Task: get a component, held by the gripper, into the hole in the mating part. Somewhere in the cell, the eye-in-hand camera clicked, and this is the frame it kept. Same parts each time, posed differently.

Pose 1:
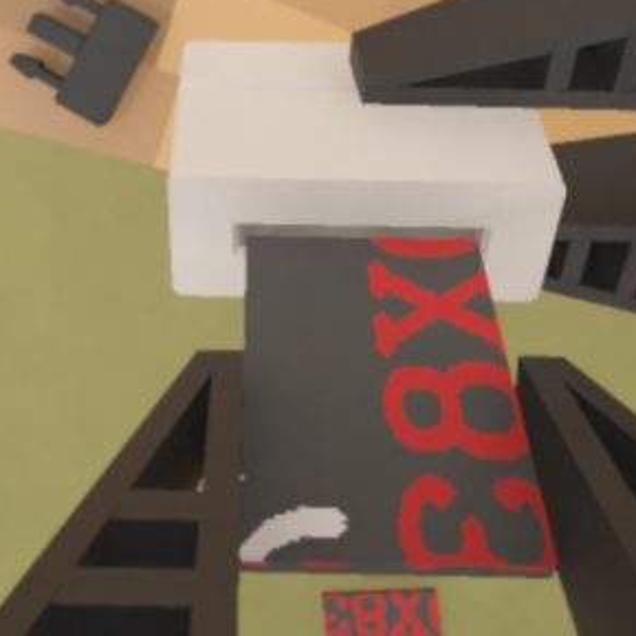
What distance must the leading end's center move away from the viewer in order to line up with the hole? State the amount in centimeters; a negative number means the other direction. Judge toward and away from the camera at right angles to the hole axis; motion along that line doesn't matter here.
0.00
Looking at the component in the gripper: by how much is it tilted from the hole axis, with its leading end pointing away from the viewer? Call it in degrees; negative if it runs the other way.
0
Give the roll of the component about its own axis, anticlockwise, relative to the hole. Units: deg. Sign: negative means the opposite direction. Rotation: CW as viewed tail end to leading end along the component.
0
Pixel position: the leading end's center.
[360, 243]

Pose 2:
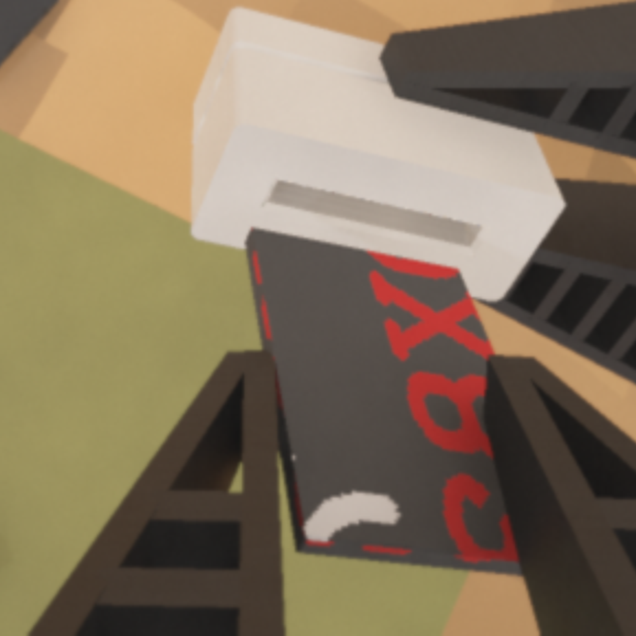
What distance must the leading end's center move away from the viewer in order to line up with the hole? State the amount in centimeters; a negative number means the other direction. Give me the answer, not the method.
0.42
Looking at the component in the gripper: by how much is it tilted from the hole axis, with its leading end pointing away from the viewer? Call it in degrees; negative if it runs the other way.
2
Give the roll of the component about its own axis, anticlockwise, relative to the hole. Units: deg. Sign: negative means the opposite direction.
-2
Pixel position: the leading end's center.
[354, 253]

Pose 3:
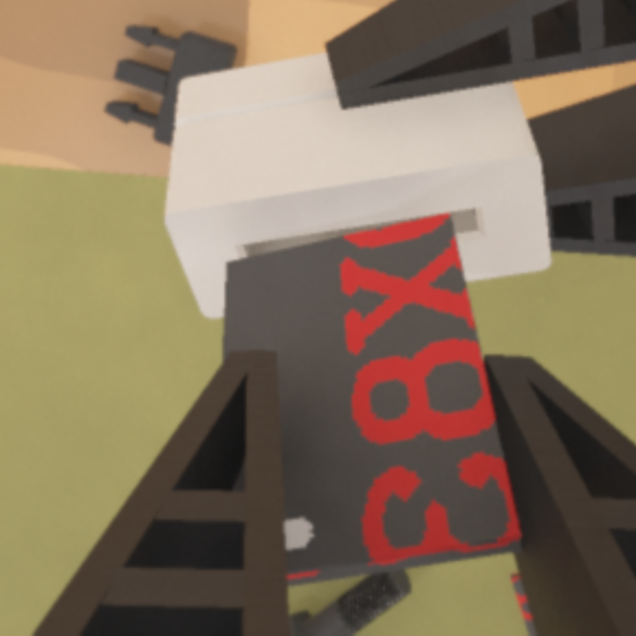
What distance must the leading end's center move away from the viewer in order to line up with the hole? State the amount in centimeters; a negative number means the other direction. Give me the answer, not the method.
0.35
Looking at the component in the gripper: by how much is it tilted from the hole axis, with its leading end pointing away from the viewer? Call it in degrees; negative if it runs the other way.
0
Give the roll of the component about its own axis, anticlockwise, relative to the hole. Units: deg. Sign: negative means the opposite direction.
5
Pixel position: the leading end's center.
[337, 242]

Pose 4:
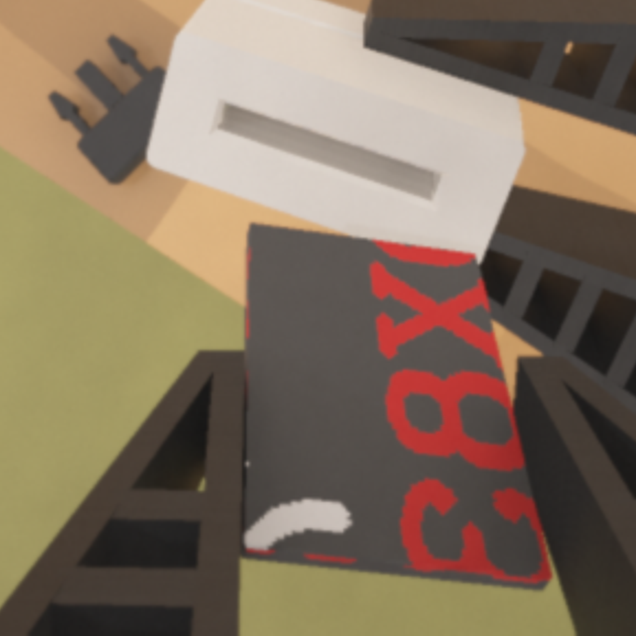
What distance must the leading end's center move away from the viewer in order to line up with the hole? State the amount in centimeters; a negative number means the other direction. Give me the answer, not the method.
-0.43
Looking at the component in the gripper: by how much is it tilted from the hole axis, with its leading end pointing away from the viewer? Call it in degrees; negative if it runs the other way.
-13
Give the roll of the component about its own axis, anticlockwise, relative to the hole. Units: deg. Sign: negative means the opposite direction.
2
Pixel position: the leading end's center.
[361, 243]

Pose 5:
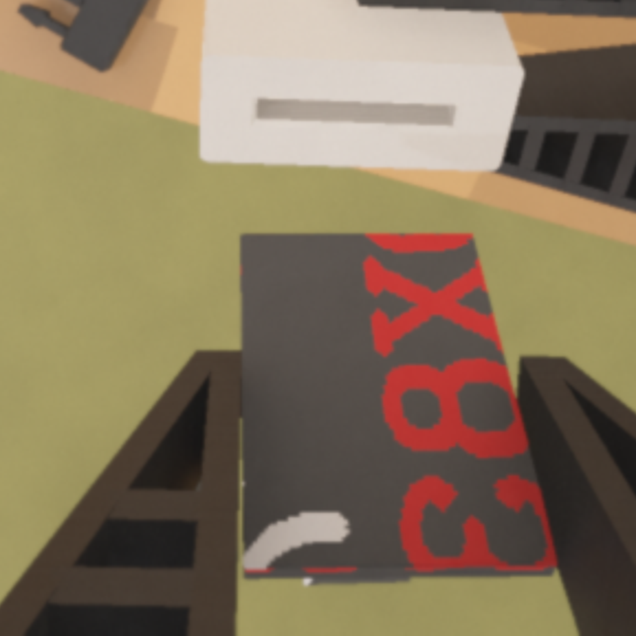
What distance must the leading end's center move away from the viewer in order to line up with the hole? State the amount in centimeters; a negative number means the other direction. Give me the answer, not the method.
0.49
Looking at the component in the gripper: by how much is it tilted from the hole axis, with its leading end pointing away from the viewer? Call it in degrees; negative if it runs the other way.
-1
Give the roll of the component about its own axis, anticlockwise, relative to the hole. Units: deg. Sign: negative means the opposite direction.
2
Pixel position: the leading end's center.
[355, 238]

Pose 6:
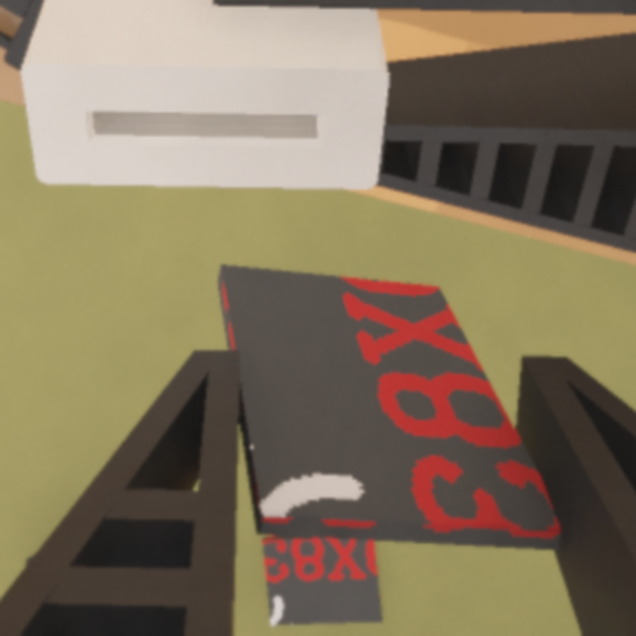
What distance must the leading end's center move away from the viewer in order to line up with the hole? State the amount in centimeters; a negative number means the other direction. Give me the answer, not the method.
-0.98
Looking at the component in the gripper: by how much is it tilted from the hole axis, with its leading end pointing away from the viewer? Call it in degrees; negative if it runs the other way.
17
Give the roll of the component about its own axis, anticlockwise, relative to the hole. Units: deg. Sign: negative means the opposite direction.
-11
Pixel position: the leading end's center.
[329, 282]

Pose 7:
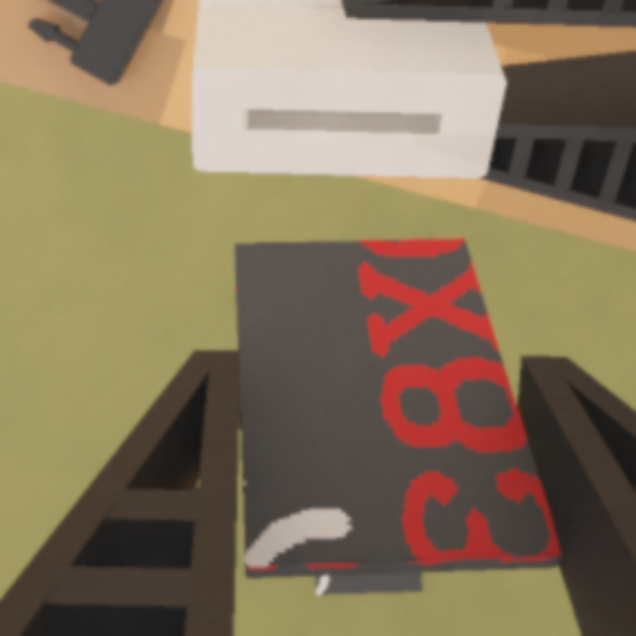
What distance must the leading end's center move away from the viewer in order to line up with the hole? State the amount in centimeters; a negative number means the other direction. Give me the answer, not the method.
0.66
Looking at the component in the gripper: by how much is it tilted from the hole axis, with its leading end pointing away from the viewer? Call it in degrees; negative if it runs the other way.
1
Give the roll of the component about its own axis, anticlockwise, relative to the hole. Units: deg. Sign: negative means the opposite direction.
1
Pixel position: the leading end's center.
[349, 246]
